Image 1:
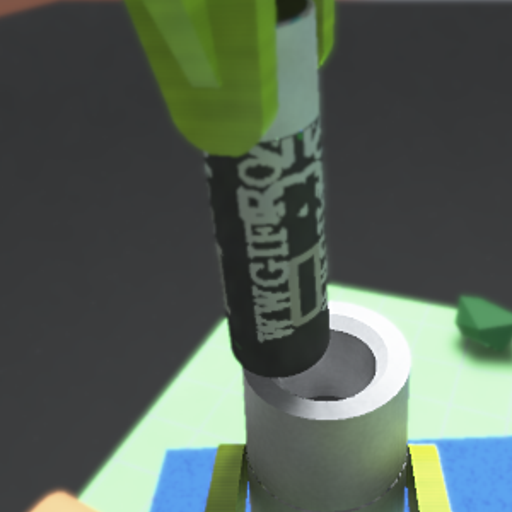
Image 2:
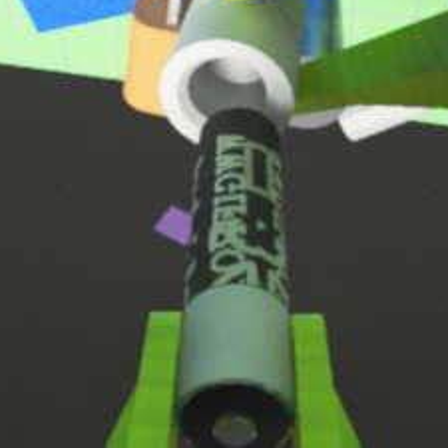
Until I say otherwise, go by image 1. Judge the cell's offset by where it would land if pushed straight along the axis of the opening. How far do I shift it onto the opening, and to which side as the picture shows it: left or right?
6.5 mm to the right

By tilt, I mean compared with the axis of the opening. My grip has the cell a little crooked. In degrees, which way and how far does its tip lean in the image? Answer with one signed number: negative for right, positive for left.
-2°

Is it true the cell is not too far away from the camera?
Yes

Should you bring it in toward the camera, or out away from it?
Out away from it

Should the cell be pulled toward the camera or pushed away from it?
pushed

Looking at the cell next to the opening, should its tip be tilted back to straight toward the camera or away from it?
Its tip should be tilted back toward the camera.
